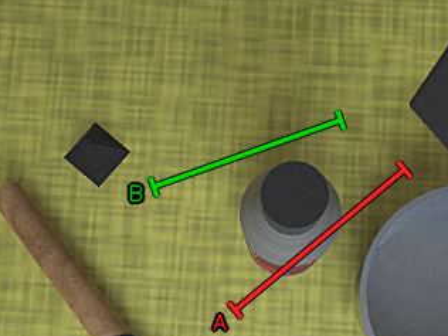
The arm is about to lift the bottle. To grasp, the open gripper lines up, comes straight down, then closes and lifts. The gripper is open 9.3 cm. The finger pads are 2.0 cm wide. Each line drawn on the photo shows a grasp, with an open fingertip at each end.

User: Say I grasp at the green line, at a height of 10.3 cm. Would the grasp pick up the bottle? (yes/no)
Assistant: no
